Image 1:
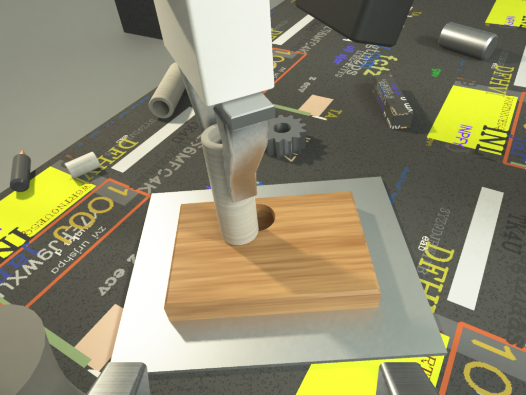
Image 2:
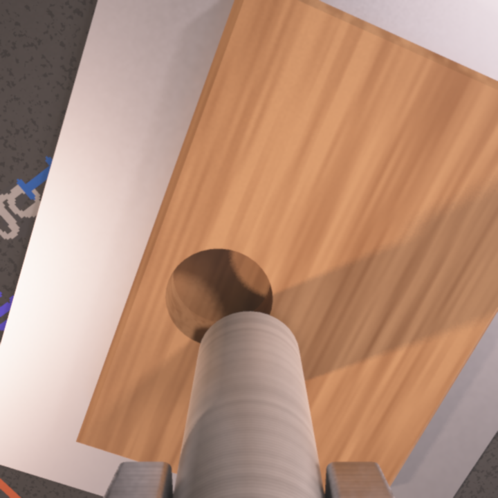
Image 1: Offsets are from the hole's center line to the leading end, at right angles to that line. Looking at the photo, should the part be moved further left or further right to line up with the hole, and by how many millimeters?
Further right, 12 mm
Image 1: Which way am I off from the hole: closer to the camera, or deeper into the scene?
Closer to the camera.
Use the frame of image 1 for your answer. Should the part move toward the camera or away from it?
away
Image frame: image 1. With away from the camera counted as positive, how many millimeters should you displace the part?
11 mm
